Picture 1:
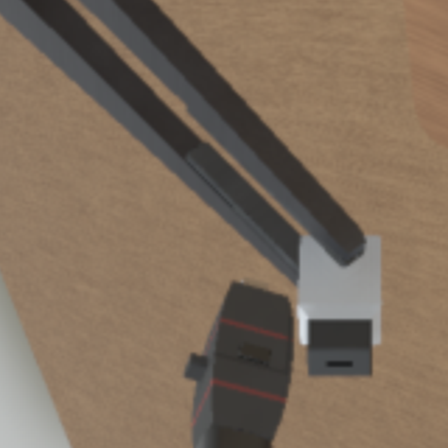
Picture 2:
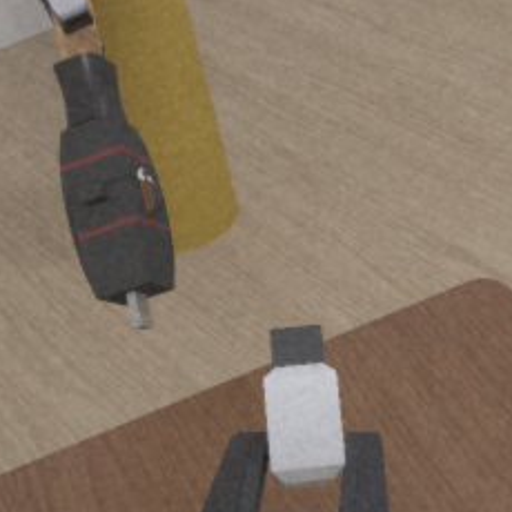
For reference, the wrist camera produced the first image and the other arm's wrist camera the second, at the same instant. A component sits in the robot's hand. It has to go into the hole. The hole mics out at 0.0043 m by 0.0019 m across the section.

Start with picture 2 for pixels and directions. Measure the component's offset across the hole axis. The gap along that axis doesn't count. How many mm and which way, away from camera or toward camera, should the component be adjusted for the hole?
11 mm away from the camera.
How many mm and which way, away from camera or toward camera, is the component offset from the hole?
11 mm toward the camera.
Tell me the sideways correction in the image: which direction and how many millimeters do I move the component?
Right, 23 mm
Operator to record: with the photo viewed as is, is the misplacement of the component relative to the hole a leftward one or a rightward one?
Leftward
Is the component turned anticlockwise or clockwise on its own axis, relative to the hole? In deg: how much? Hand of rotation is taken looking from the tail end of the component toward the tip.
Can't tell exactly from this view: somewhere between 26.0° clockwise and 3.0° anticlockwise. A closer look or another angle would help.
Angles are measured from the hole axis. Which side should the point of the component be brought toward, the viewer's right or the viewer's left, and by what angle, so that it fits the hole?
The viewer's left, 9.0°
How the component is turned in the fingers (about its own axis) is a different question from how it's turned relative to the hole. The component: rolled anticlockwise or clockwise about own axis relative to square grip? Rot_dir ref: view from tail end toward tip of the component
Clockwise
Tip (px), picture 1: (255, 282)
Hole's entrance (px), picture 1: (339, 364)
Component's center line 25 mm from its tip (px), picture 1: (239, 409)
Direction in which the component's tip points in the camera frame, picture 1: [0.04, -0.71, 0.70]
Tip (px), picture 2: (143, 327)
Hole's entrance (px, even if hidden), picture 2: (295, 333)
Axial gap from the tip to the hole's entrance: 0 mm
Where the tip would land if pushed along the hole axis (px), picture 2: (144, 330)
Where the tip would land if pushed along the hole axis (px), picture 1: (255, 280)
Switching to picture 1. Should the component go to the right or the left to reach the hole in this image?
The right
